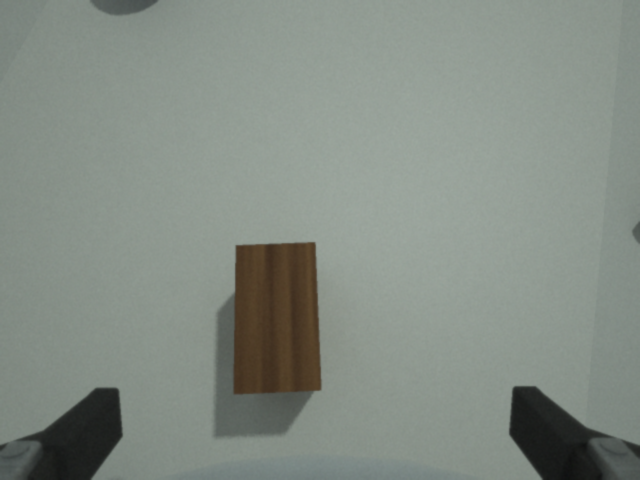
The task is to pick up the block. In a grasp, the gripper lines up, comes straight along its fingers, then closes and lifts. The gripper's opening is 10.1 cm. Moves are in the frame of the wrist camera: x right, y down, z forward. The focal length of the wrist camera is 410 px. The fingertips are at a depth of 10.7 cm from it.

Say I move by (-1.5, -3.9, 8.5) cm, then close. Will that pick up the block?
Yes.

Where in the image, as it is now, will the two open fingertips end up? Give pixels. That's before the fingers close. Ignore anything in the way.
(178, 252) and (394, 252)

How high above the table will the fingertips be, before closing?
2.3 cm

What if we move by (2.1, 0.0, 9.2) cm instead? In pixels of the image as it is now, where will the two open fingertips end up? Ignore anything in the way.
(256, 332) and (464, 332)

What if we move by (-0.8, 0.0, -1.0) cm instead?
(69, 429) and (496, 427)

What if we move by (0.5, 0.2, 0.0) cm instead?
(140, 420) and (528, 418)
